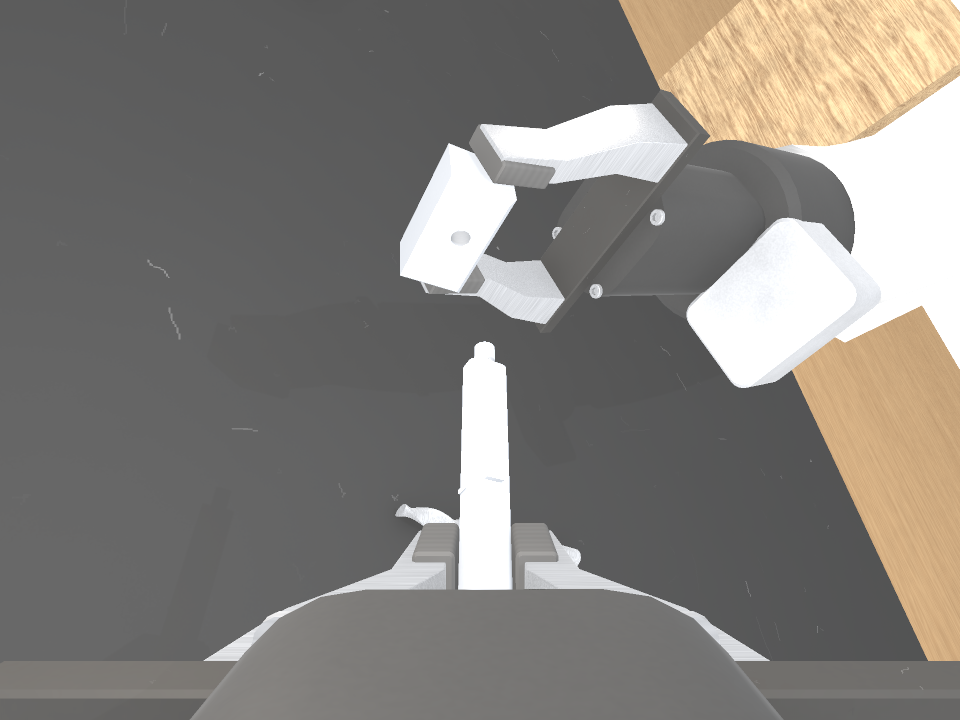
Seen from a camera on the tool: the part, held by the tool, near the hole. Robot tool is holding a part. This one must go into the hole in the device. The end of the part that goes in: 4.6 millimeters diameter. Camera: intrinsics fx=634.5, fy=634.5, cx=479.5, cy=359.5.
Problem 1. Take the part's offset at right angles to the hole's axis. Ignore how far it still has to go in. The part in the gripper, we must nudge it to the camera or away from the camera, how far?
Away from the camera, 0.9 mm.

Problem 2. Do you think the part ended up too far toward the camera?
Yes

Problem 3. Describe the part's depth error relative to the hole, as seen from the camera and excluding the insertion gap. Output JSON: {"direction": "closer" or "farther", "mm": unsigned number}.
{"direction": "closer", "mm": 0.9}

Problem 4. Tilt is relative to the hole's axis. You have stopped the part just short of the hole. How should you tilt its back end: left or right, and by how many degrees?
Right, 5°

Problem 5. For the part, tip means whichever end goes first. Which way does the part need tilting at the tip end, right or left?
Left

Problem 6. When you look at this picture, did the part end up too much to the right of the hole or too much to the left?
right
